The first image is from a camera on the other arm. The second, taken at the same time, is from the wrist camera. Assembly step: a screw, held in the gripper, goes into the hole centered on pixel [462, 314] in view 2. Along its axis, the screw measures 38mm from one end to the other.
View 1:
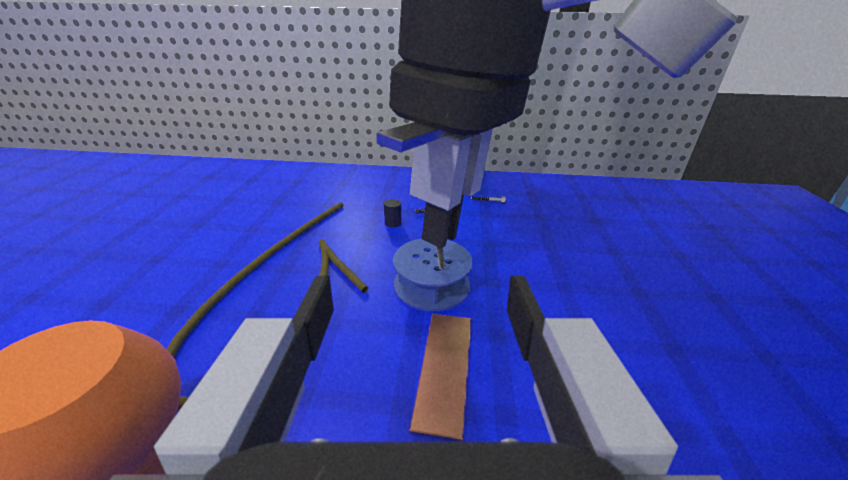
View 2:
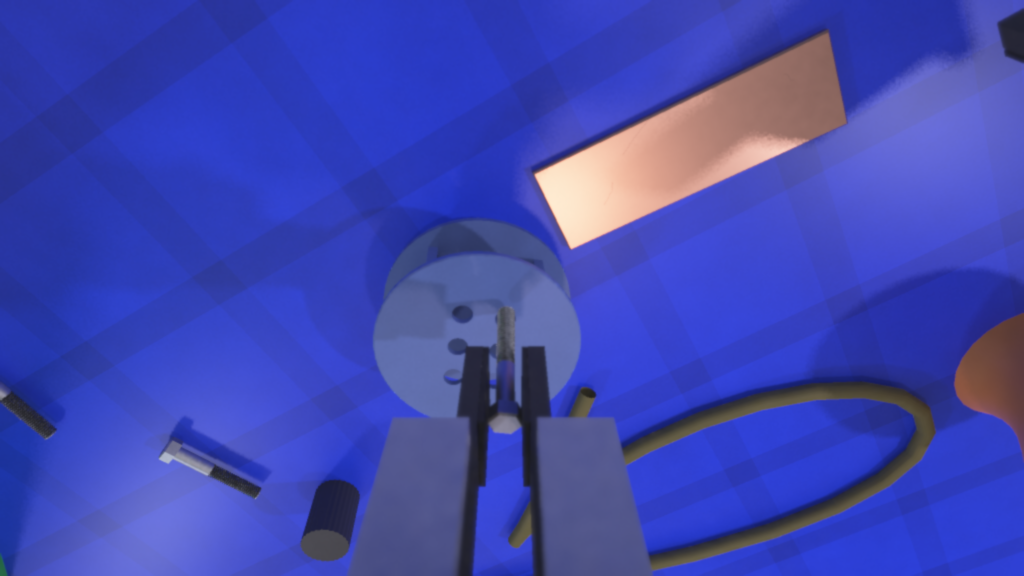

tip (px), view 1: [442, 267]
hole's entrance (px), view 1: [448, 261]
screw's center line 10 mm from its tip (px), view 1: [440, 255]
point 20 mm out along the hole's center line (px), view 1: [449, 239]
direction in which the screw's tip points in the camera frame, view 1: [0.14, 0.91, 0.39]
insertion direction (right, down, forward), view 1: [-0.01, 0.84, 0.54]
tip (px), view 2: [506, 311]
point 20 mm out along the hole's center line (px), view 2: [460, 355]
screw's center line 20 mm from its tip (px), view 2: [505, 366]
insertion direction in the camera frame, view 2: [-0.05, -0.49, 0.87]
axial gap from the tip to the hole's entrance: 2.8 mm
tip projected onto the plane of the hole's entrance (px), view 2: [505, 306]
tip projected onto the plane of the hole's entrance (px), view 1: [442, 270]
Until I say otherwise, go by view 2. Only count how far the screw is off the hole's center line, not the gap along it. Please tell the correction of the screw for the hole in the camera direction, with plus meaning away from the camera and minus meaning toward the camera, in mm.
+2.2 mm
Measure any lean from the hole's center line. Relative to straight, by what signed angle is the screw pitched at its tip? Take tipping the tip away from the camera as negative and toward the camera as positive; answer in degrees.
+13°
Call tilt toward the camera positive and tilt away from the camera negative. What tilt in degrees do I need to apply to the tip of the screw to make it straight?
-13°
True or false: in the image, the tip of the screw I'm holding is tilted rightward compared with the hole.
True
